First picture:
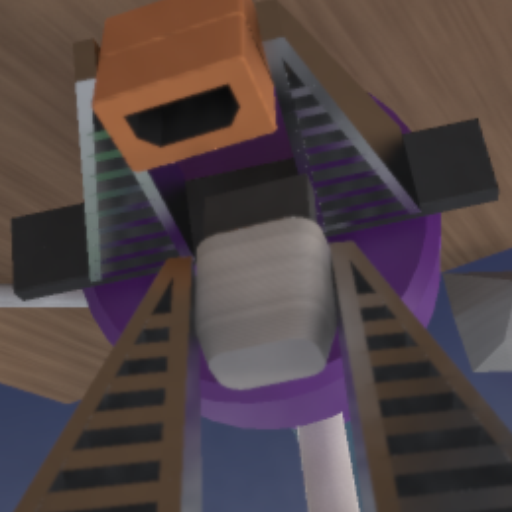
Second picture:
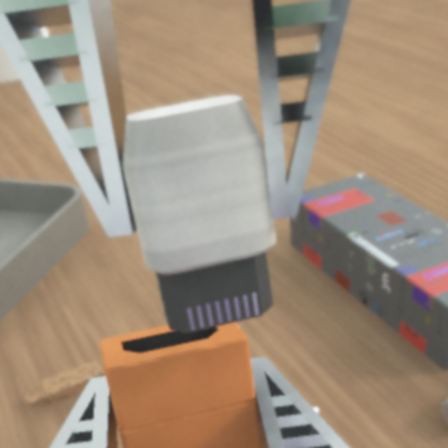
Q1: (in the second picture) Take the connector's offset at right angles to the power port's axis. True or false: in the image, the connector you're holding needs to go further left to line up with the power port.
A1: True
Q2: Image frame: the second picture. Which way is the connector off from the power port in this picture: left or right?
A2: right
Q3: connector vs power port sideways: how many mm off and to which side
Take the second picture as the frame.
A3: 8.7 mm, right
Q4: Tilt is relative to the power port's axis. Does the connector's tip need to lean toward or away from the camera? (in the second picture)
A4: It needs to lean toward the camera.
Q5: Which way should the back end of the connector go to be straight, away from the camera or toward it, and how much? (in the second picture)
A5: Away from the camera, 4 degrees.
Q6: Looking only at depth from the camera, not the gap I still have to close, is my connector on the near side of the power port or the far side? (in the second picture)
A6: It's on the near side.
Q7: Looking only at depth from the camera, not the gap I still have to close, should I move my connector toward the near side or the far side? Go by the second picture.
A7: Toward the far side.
